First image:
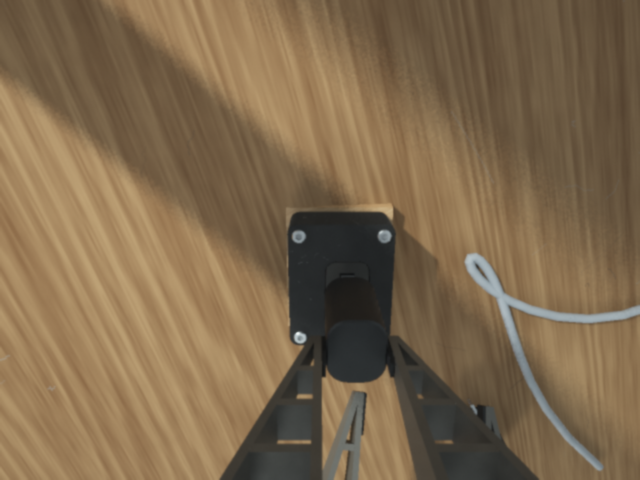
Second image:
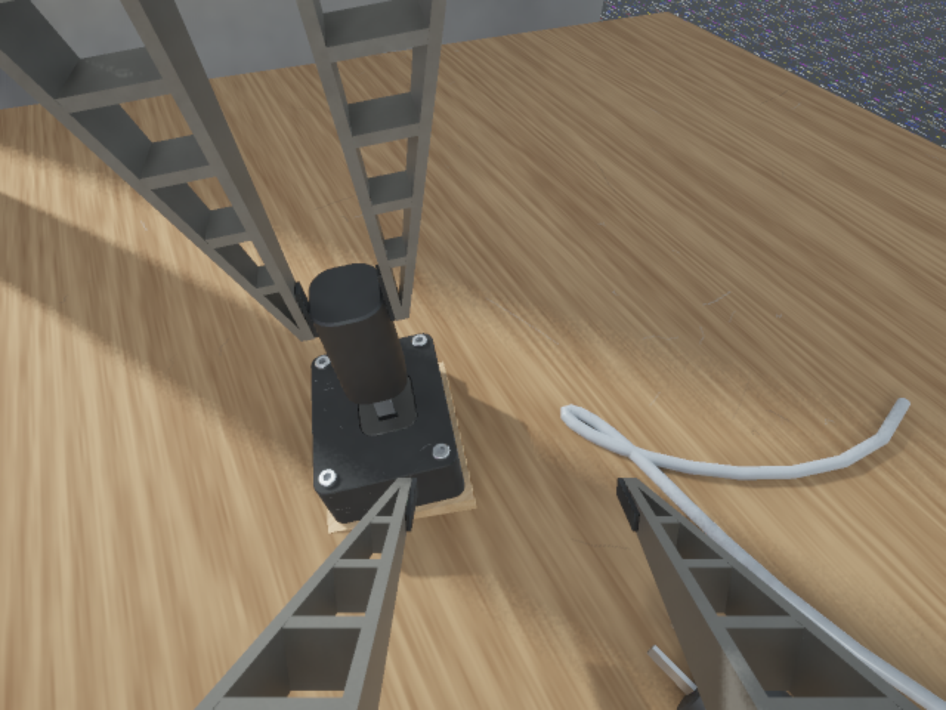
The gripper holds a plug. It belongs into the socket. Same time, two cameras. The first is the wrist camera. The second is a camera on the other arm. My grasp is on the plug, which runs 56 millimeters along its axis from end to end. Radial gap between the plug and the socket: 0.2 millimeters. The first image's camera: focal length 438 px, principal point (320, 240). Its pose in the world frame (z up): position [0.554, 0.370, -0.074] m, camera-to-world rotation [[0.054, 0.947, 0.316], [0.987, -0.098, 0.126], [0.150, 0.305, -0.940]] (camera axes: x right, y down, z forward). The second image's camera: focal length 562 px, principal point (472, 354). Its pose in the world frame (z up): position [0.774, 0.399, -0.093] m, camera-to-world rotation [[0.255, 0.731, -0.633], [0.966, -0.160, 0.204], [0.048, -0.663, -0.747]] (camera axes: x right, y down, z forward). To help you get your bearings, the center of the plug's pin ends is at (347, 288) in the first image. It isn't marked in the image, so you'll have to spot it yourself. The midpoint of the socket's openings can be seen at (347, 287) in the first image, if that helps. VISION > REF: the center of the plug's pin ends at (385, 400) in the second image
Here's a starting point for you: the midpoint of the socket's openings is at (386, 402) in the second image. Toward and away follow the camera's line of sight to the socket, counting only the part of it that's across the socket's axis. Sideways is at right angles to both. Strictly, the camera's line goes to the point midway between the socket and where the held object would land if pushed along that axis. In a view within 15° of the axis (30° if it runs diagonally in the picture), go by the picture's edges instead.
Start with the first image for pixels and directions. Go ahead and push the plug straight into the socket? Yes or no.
Yes. It's lined up and straight, so guide it straight in.
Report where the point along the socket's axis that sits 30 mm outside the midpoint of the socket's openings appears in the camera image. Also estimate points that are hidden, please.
(351, 316)
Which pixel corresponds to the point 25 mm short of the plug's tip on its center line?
(350, 312)
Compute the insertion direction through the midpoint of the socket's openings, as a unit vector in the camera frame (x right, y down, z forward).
[0.00, -0.31, 0.95]
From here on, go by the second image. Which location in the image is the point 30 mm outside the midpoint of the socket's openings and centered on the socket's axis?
(367, 352)
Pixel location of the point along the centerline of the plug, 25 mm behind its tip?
(369, 358)
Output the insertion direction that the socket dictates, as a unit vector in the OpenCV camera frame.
[0.10, 0.64, 0.76]
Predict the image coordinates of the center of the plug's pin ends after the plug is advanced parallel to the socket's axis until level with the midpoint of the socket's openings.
(386, 402)
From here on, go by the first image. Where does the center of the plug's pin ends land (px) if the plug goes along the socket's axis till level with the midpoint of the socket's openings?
(347, 287)
